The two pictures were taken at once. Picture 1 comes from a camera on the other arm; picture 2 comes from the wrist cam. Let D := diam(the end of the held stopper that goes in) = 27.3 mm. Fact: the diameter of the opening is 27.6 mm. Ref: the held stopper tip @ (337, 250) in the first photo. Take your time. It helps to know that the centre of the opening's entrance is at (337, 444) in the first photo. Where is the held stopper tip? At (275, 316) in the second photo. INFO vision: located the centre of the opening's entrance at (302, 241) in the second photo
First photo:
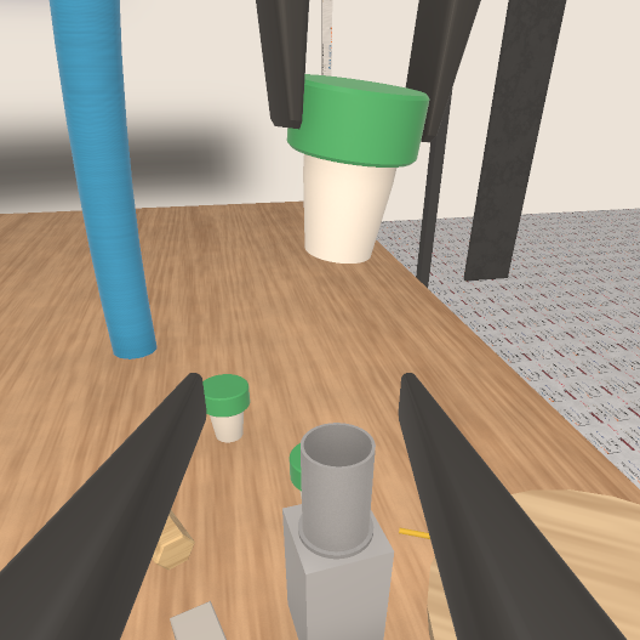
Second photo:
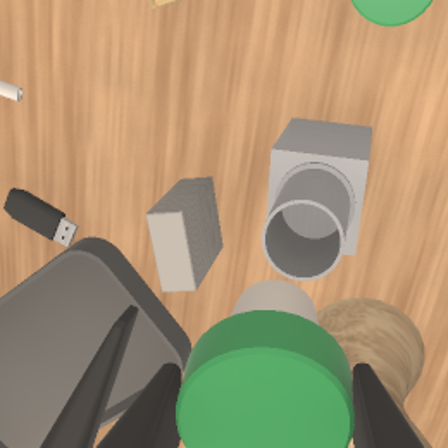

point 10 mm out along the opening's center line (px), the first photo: (338, 424)
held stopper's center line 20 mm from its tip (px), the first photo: (346, 186)
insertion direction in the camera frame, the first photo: [0.00, 0.83, 0.56]
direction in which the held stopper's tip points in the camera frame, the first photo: [-0.12, 0.80, 0.59]
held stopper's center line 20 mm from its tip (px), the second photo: (271, 358)
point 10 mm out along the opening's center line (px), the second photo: (299, 251)
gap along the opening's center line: 76.1 mm
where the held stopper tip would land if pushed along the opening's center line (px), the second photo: (304, 228)
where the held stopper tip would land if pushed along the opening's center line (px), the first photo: (334, 437)
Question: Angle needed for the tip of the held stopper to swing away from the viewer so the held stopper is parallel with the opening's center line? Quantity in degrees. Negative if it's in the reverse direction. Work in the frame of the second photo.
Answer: 3
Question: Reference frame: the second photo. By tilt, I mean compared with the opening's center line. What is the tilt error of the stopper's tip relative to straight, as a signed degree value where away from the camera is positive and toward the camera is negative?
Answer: -3°
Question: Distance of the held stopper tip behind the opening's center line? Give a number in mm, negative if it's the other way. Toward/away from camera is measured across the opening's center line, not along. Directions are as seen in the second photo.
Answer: -5.0
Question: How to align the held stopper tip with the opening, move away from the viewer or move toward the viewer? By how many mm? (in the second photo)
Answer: away, 5.0 mm
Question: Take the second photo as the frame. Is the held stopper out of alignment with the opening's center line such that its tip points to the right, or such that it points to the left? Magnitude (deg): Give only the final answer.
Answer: left, 6°
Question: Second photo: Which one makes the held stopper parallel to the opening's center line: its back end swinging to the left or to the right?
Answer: left
